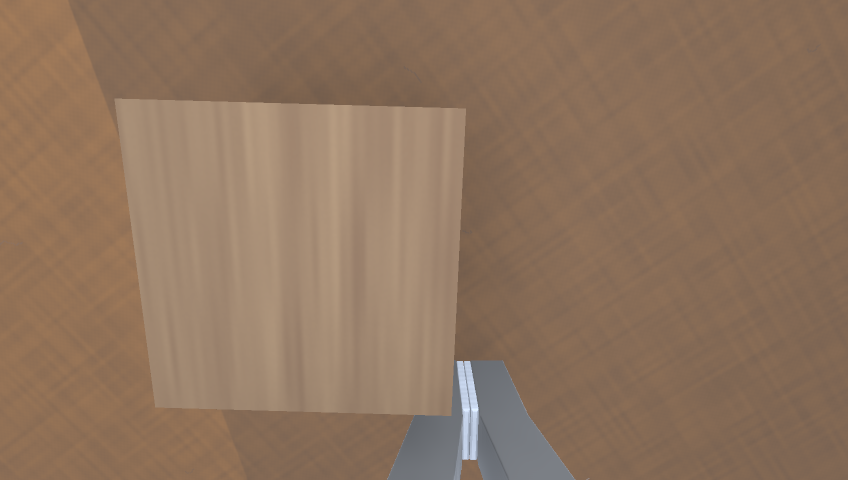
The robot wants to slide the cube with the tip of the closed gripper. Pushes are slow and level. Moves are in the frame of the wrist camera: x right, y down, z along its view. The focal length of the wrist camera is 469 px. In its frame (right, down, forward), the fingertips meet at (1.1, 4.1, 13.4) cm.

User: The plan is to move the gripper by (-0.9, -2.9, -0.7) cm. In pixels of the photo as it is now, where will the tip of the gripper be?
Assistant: (431, 284)

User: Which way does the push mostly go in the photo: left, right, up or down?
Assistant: up

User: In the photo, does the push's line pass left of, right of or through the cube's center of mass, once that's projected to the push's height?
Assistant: Right of it

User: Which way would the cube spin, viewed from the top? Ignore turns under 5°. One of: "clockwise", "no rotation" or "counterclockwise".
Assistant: counterclockwise

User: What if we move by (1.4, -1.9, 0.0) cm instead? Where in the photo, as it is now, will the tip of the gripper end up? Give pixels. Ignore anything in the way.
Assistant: (513, 316)

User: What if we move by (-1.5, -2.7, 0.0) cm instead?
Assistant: (409, 288)
